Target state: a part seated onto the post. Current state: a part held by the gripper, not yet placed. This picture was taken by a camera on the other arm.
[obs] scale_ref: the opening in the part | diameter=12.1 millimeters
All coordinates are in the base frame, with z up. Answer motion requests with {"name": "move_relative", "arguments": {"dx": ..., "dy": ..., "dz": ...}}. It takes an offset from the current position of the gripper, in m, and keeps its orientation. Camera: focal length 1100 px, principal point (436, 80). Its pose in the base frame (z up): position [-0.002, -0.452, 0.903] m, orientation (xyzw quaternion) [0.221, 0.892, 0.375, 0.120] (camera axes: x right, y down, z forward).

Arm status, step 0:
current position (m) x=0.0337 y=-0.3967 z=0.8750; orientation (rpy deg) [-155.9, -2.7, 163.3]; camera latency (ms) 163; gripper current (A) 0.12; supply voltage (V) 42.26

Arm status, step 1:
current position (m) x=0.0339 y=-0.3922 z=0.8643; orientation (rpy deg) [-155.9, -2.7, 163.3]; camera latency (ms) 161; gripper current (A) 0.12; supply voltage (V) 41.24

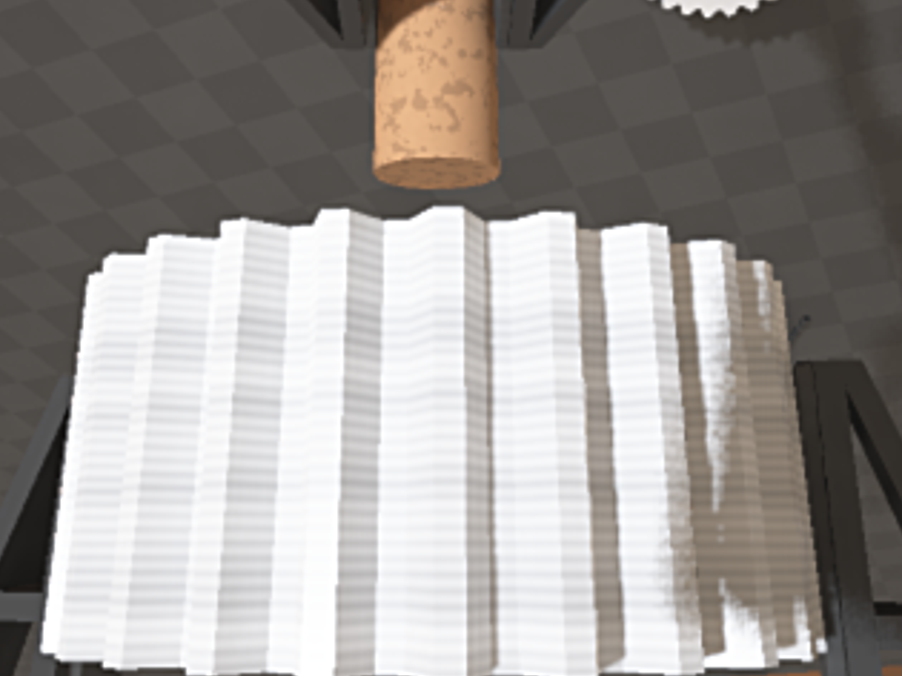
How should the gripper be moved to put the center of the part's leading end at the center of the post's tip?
{"name": "move_relative", "arguments": {"dx": 0.0037, "dy": 0.0051, "dz": -0.0169}}
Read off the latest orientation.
[-155.9, -2.7, 163.3]
